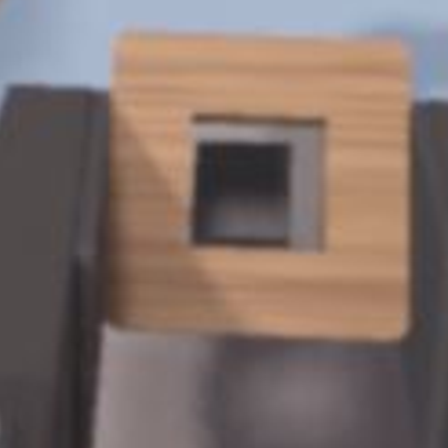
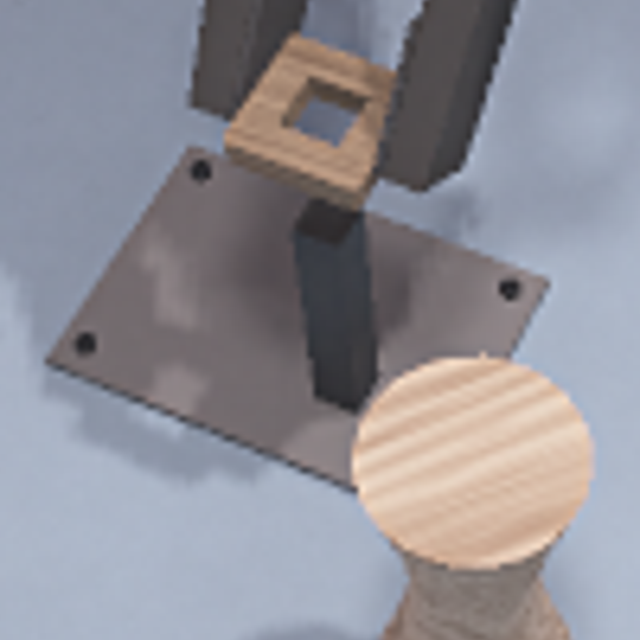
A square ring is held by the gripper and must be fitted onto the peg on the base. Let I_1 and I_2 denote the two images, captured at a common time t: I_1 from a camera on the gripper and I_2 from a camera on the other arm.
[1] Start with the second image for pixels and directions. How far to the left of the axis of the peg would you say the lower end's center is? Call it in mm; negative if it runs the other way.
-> -1
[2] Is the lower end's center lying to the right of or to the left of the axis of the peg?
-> Right
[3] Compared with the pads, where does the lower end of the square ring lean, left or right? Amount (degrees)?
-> Can't tell exactly from this view: probably between 7° left and 39° right. I'd look again from closer, or from another side.
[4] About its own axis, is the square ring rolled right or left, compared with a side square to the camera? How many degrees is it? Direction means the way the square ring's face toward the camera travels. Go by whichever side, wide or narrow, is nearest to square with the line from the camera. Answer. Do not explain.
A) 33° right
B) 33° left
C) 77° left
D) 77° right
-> B
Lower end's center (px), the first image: (254, 190)
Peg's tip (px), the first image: (243, 188)
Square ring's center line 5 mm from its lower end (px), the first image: (257, 181)
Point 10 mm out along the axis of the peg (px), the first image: (248, 173)
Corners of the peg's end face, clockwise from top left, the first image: (196, 139), (292, 142), (291, 238), (194, 235)
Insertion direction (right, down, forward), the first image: [0.03, 0.22, 0.97]
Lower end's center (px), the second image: (326, 132)
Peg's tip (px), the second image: (327, 218)
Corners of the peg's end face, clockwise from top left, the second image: (315, 189), (364, 207), (339, 248), (290, 229)
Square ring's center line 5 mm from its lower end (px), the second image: (323, 112)
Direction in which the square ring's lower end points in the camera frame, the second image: [0.03, 0.55, 0.84]
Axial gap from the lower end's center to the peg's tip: 19 mm
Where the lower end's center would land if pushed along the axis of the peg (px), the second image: (334, 206)
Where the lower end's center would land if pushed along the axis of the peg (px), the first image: (244, 217)
